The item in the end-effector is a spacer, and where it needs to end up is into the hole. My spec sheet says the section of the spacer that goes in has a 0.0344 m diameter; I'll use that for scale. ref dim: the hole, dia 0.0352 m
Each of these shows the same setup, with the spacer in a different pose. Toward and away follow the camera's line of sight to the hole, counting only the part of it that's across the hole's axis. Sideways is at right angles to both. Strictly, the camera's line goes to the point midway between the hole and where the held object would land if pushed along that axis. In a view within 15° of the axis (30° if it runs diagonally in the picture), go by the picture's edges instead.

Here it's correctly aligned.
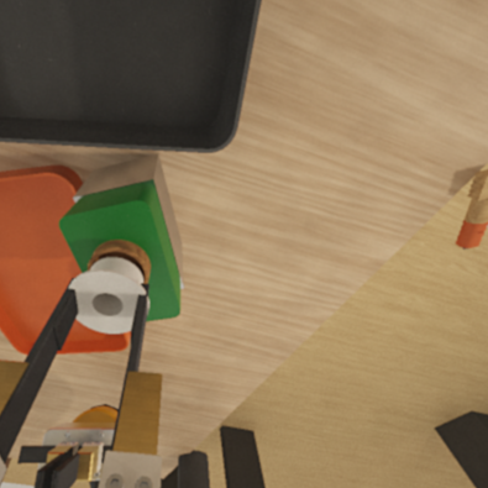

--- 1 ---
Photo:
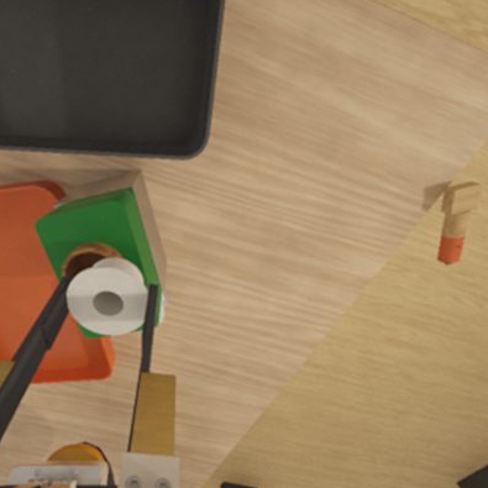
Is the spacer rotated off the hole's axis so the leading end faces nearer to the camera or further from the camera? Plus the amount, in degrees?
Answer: nearer, 2°

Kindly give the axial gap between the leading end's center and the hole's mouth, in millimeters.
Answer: 2 mm

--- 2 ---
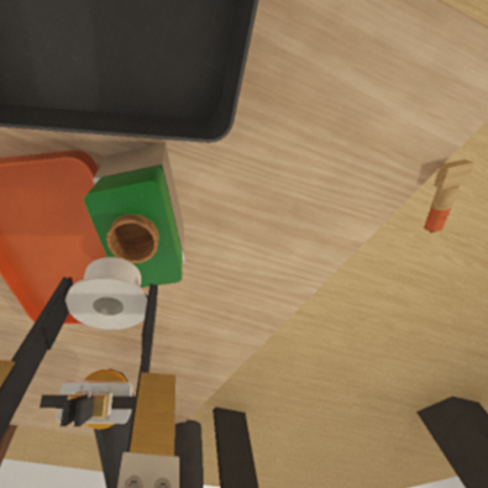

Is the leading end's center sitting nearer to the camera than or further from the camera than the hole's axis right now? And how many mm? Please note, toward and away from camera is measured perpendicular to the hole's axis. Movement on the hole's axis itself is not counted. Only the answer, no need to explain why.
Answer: nearer, 3 mm

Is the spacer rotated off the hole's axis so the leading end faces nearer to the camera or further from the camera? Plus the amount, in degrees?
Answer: nearer, 6°

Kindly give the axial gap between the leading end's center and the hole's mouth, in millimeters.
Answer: 48 mm
